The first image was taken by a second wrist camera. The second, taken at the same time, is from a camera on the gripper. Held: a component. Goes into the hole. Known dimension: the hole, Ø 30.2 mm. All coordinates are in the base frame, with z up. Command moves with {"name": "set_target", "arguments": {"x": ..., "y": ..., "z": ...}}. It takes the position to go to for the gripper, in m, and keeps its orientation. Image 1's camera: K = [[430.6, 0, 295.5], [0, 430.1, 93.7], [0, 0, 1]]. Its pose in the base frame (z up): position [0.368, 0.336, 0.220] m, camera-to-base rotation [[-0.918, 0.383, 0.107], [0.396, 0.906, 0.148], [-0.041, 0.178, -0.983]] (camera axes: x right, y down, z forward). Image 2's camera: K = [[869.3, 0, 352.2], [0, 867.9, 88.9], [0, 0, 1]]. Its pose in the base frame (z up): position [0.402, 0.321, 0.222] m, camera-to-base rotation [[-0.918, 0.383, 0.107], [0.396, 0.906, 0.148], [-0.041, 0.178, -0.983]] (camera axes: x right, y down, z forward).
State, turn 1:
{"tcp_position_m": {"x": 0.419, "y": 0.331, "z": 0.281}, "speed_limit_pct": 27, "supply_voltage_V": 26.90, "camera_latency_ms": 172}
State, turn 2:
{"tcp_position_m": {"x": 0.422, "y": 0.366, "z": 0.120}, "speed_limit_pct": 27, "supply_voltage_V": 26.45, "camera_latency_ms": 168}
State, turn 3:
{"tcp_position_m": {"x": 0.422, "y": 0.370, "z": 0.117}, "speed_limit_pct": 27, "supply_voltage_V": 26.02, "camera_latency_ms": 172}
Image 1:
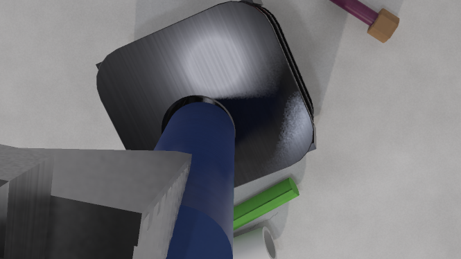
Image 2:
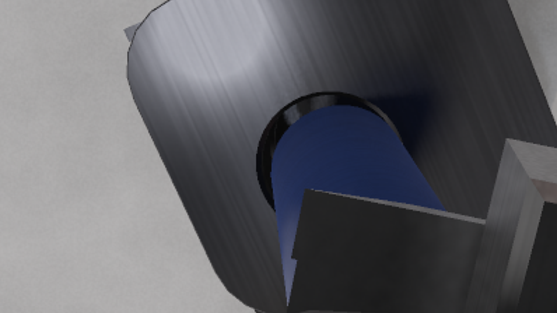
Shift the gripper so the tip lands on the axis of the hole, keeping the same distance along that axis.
{"name": "set_target", "arguments": {"x": 0.424, "y": 0.369, "z": 0.117}}
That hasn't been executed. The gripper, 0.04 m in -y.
{"name": "set_target", "arguments": {"x": 0.422, "y": 0.330, "z": 0.117}}
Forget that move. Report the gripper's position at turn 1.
{"x": 0.419, "y": 0.331, "z": 0.281}
